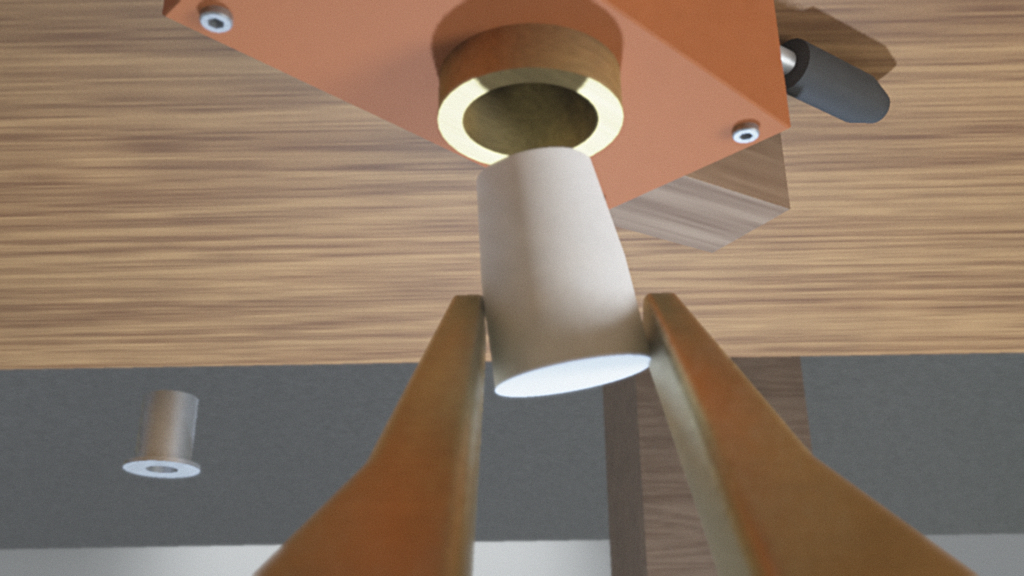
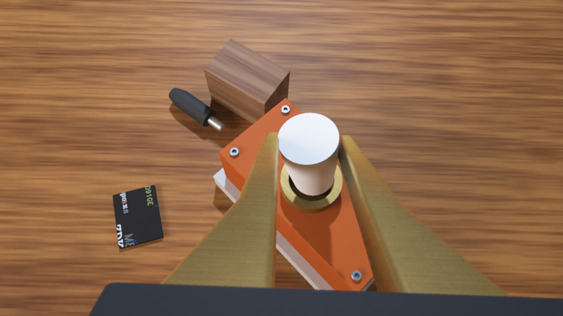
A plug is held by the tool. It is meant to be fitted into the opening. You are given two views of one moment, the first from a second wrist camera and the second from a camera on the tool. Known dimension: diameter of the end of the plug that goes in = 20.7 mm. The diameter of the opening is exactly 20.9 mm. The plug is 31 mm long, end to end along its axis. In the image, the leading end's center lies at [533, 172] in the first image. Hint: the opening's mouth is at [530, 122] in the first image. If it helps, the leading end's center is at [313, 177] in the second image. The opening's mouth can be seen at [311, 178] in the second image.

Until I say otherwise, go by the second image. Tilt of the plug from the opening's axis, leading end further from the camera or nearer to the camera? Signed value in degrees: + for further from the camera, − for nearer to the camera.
-4.7

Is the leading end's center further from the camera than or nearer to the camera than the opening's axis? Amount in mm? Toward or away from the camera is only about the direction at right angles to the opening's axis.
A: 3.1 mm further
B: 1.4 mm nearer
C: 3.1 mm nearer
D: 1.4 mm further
C

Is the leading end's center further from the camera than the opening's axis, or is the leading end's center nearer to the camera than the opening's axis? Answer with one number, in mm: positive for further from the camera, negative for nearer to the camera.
-3.1

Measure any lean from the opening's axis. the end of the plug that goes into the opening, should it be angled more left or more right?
left

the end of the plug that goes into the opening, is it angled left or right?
right
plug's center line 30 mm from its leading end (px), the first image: [573, 372]
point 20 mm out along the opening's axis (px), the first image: [532, 240]
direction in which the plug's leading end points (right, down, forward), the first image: [-0.18, -0.95, 0.27]
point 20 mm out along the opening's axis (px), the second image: [316, 162]
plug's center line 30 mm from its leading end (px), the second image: [308, 138]
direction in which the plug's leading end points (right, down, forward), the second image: [0.13, 0.50, 0.85]
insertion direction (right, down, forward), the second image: [-0.03, 0.39, 0.92]
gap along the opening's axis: 10.6 mm
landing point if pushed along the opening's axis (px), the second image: [310, 185]
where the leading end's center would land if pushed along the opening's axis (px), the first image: [532, 110]

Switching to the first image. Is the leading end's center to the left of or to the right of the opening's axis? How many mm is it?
right, 0.3 mm
